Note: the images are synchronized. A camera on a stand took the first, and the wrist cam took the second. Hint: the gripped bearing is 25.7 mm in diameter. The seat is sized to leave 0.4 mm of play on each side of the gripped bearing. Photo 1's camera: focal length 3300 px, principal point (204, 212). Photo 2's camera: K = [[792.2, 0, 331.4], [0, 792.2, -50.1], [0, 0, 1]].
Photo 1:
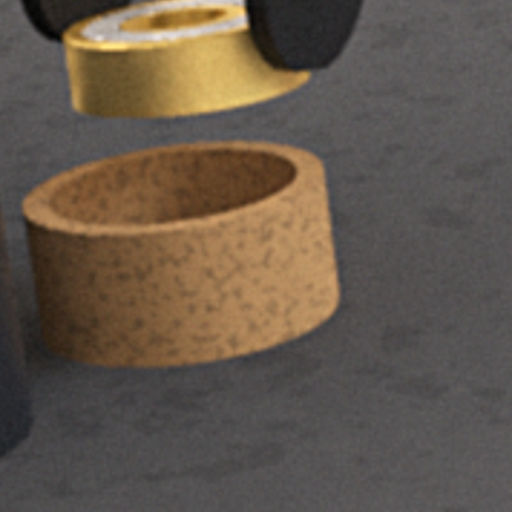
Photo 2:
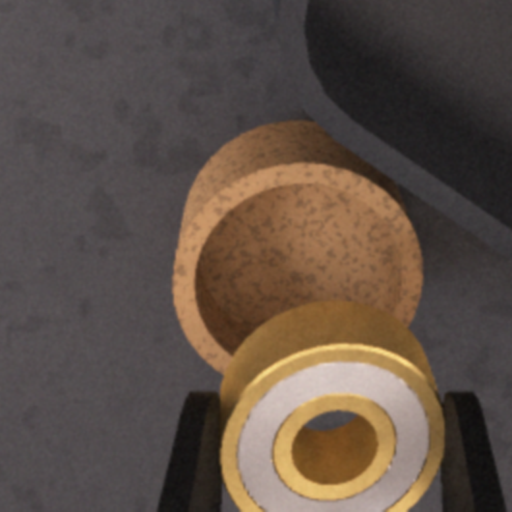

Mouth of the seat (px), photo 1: (172, 186)
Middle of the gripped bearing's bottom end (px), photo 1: (191, 88)
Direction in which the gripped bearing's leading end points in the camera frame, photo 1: [0.13, 0.96, 0.24]
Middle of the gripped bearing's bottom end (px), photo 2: (326, 395)
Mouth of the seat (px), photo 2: (299, 281)
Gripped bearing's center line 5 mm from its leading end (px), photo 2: (331, 428)
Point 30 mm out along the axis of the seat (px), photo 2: (317, 470)
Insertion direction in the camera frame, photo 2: [-0.09, -0.16, 0.98]
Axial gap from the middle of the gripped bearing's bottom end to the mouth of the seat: 8 mm
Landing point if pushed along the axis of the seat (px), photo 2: (321, 354)
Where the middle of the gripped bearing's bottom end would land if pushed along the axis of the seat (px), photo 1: (200, 155)
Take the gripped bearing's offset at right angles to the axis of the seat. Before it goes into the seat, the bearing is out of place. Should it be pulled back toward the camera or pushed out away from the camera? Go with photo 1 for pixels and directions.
Pulled back
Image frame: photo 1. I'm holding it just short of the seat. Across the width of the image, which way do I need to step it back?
To the left.
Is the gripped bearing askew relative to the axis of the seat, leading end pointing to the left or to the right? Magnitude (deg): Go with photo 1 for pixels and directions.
0°
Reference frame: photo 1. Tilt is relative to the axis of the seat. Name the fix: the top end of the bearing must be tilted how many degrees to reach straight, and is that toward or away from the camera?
3 degrees toward the camera
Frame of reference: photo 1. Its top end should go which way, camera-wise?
Toward the camera.
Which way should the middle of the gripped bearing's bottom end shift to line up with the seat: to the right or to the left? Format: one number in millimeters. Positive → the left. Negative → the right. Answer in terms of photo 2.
+2
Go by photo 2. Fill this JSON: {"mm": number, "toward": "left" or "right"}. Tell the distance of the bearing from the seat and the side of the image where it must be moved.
{"mm": 2, "toward": "left"}
